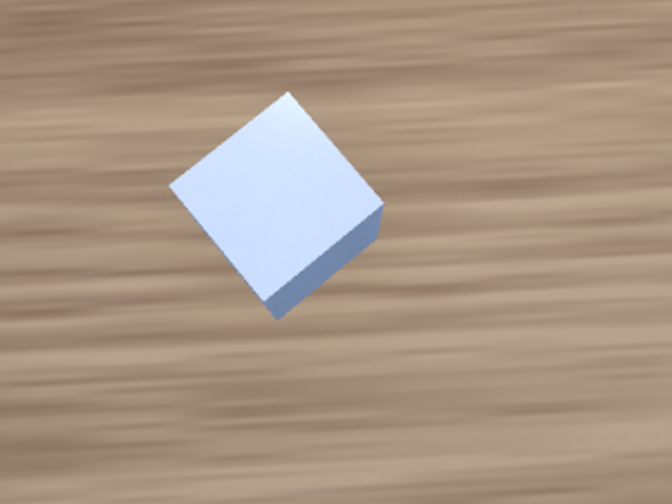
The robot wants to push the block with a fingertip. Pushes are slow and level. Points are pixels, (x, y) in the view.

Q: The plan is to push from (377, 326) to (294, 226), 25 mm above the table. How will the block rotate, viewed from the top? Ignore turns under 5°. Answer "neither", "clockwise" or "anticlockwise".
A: neither
